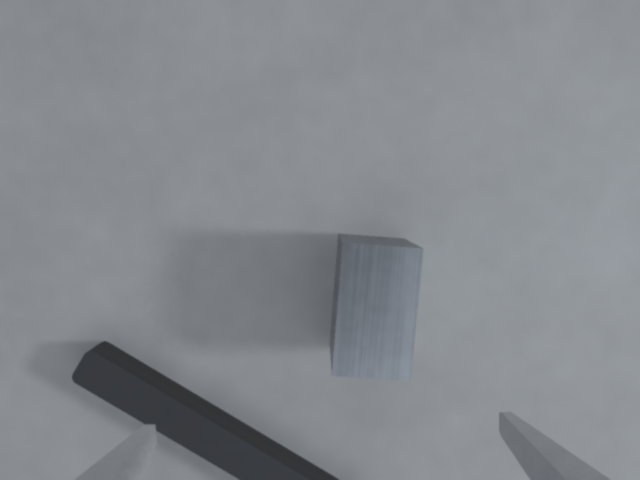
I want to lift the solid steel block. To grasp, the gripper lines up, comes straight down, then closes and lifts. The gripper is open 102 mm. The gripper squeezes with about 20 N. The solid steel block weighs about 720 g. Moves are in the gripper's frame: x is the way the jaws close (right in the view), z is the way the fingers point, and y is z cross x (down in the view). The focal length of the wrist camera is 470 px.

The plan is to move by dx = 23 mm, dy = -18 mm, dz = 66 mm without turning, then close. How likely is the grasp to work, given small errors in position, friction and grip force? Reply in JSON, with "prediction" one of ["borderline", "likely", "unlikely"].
{"prediction": "borderline"}

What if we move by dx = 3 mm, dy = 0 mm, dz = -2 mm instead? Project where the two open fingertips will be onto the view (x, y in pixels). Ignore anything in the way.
[163, 437] and [512, 425]

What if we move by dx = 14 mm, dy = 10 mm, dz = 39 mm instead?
[228, 403] and [495, 394]
